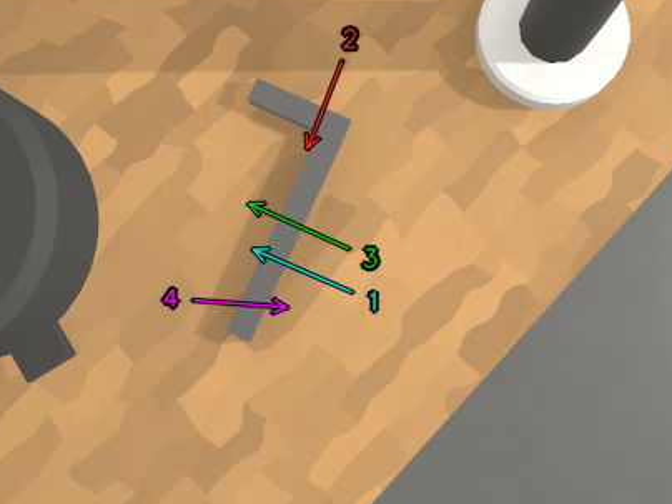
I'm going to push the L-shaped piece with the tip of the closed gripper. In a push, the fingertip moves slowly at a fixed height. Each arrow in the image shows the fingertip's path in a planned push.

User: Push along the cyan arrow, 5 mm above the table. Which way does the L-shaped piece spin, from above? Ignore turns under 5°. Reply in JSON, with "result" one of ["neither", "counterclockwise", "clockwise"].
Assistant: {"result": "clockwise"}
